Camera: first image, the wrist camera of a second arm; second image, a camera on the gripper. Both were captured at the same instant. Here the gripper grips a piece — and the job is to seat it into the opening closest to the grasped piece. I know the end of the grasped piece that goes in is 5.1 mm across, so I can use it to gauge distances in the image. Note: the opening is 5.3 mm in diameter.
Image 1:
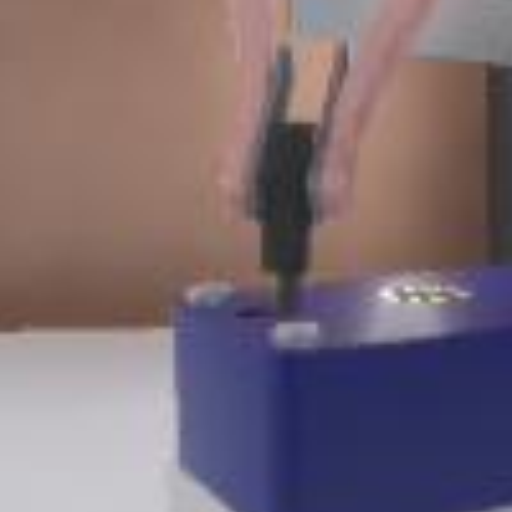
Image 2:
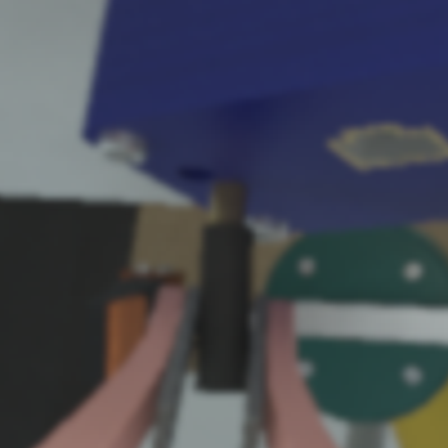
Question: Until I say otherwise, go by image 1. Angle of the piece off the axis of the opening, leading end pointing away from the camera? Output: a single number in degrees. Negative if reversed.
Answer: 4
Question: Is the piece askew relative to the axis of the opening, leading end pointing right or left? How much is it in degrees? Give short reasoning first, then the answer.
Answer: Leading end at (282, 309)
20 mm back along its center line: (288, 179)
If it were straight, that would be at (280, 178)
The difference has a component of 8.5 px right
At about 6.73 px/mm, that's 8.5 / 6.73 = 1.3 mm
Its back end leans asin(1.3 / 20) = 4° that way, so its leading end points left
=> 4 degrees left
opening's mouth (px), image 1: (252, 313)
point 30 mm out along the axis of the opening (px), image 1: (248, 116)
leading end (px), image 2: (230, 185)
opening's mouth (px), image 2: (196, 174)
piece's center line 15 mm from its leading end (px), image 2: (225, 291)
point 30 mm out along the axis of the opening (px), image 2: (166, 390)
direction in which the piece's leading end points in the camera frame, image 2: [0.06, -0.94, 0.33]
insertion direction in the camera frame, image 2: [0.13, -0.92, 0.37]
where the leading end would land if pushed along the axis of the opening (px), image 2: (230, 180)
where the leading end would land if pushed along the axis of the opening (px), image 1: (282, 314)
